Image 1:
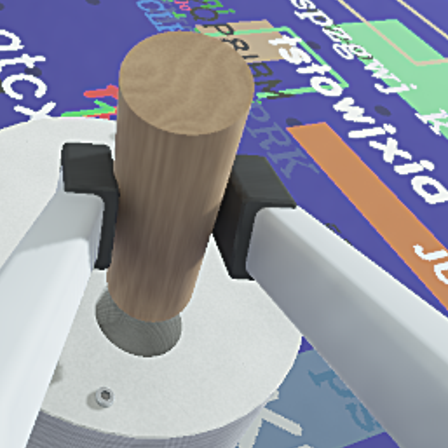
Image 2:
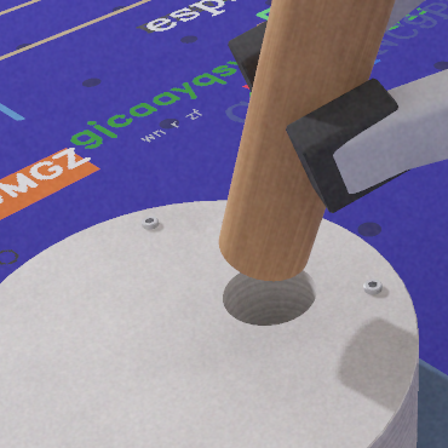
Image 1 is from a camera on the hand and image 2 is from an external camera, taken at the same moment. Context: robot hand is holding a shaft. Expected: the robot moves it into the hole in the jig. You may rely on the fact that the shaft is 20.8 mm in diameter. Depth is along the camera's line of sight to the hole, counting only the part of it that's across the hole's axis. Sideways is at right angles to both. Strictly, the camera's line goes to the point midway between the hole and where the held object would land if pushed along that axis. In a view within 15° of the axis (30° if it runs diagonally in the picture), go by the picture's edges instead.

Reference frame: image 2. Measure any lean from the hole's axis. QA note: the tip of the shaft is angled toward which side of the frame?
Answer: Left
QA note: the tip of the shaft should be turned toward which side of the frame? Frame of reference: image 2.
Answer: Right
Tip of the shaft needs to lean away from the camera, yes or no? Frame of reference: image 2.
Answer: No
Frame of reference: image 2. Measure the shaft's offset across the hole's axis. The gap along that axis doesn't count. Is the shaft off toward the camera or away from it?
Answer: toward
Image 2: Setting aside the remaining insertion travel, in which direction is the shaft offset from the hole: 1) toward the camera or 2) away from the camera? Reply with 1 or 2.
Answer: 1
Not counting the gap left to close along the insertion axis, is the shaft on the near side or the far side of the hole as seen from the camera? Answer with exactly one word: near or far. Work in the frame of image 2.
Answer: near
